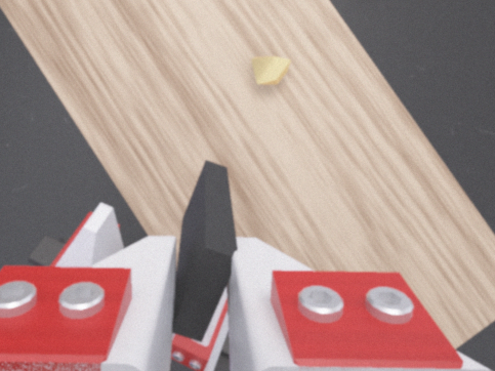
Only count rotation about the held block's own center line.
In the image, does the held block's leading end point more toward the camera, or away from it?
away
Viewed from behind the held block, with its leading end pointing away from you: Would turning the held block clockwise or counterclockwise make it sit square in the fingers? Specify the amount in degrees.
counterclockwise, 20°
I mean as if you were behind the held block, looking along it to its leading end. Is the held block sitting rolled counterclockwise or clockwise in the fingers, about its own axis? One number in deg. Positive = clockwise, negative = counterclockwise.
20
